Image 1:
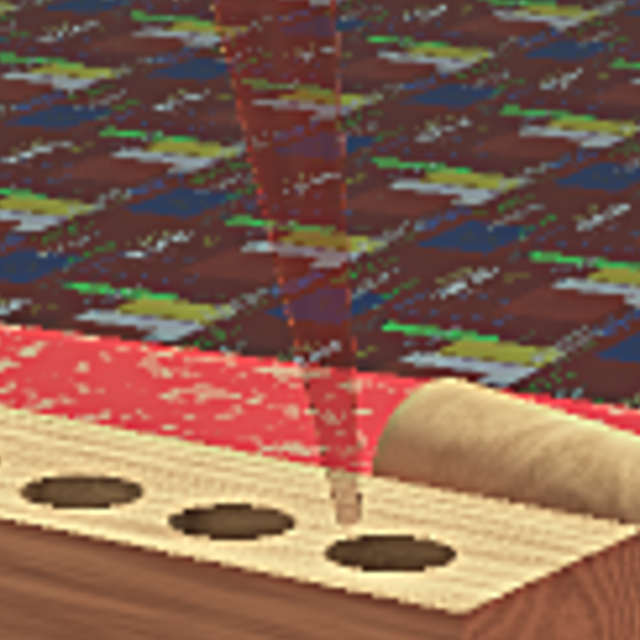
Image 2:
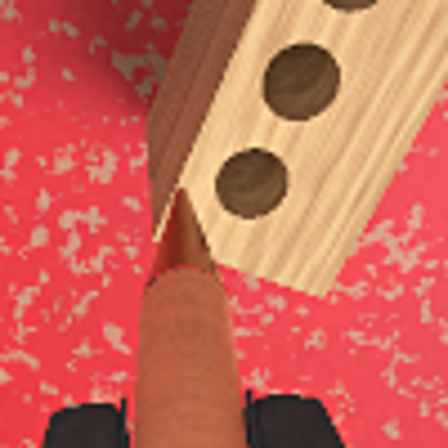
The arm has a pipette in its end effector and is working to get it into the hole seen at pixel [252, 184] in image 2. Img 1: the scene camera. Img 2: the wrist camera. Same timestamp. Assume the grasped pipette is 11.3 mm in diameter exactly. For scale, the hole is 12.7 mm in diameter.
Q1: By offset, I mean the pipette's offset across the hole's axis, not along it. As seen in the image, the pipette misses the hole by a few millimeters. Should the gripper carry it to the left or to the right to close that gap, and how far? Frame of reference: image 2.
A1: To the right, 11.8 mm

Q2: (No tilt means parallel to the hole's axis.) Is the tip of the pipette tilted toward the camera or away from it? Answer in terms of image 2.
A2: away

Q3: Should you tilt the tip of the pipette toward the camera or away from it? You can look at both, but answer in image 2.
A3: toward

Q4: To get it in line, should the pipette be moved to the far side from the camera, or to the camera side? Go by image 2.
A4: To the far side from the camera, 3.9 mm.
